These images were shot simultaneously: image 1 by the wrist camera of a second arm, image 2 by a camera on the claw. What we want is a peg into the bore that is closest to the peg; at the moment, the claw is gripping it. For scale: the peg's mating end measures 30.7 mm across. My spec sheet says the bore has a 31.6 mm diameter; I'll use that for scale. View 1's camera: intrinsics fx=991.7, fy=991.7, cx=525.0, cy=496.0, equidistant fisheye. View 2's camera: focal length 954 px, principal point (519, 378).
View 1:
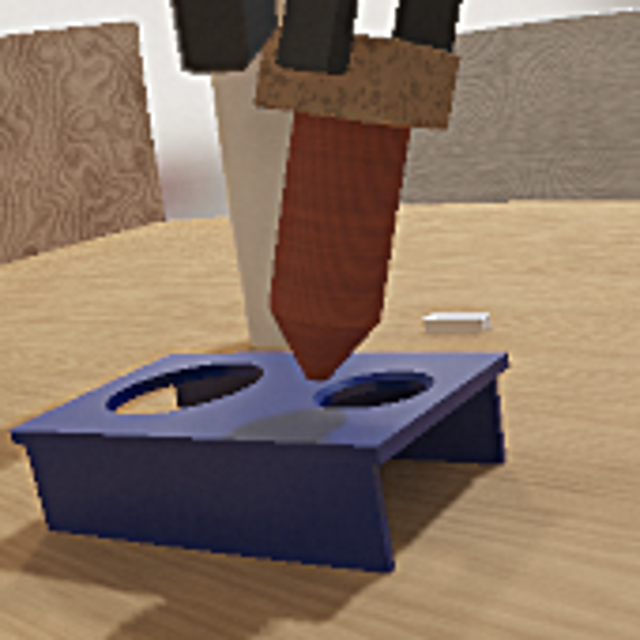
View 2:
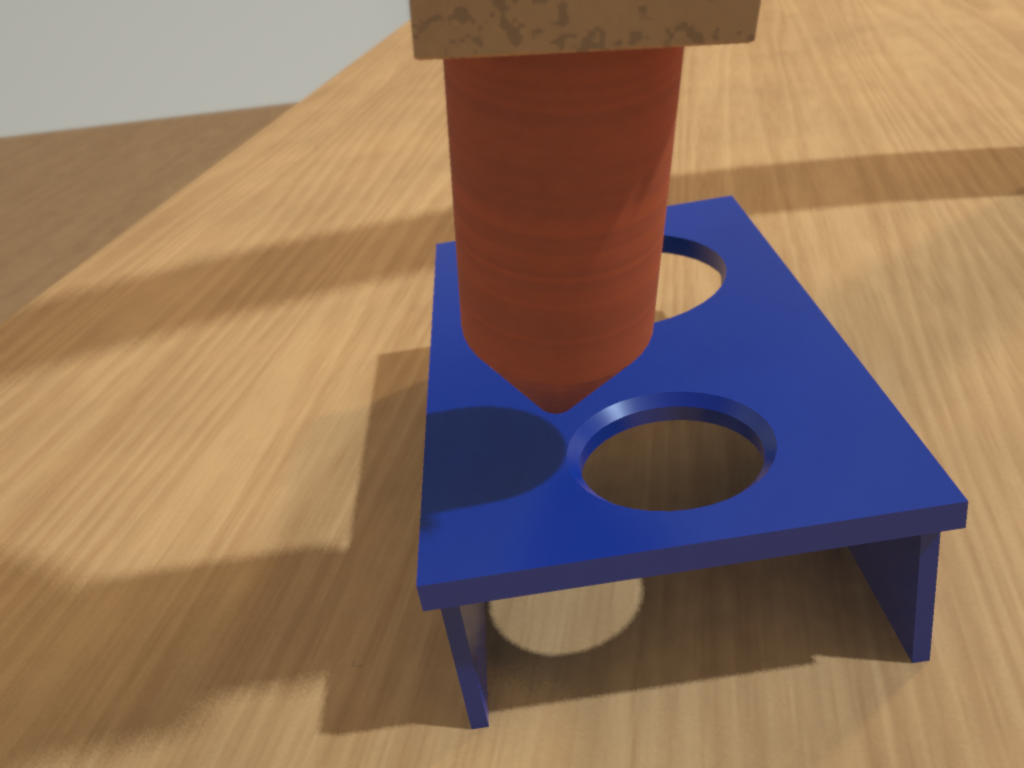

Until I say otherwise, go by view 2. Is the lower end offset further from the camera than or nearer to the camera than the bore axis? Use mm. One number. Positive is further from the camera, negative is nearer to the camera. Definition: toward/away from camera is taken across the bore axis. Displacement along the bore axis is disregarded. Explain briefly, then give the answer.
View 2: lower end at (555, 400), bore at (669, 446)
View 1: lower end at (316, 378), bore at (373, 389)
Let g be the gap along the axis, d the offset away from view 2's camera, and s the offset to the right in view 2
s ≈ -18.5 mm
In view 2 it looks 9.3 mm out along the axis: 0.82 g + 0.57 d + 0.04 s = 9.3
In view 1 it looks -14.8 mm across the axis (right is positive): -0.8 d + 0.59 s = -14.8
Solving: g = 8.9 mm, d = 4.9 mm
Answer: +4.9

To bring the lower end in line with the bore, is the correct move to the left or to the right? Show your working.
Lower end at (555, 400), bore at (669, 446)
Gap along the axis ≈ 8.9 mm
Pushed straight in, it lands at (562, 443)
Its miss has a component of 106.3 px to the left
Scale that way ≈ 5.76 px/mm
Offset = 106.3 / 5.76 = 18.5 mm
Answer: right

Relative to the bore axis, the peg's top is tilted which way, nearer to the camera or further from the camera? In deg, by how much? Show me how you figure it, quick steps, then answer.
If it were straight, the peg would be seen about 59° from end-on
It's seen about 45° from end-on
Its top leans 59 - 45 = 14° nearer to the camera, so its lower end points further from the camera
Answer: nearer, 14°

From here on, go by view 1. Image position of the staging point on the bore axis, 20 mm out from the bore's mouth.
(363, 321)

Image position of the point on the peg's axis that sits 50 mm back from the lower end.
(341, 196)

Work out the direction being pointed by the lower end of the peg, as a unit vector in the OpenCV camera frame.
[-0.18, 0.91, 0.36]

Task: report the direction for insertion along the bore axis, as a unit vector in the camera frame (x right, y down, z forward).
[0.09, 0.92, 0.39]

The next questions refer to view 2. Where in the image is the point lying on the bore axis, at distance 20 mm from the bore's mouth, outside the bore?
(660, 343)

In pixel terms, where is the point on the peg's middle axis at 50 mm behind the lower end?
(560, 140)

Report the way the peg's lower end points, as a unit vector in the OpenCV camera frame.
[0.01, 0.73, 0.68]

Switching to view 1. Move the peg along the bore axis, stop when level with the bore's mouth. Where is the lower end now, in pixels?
(322, 409)
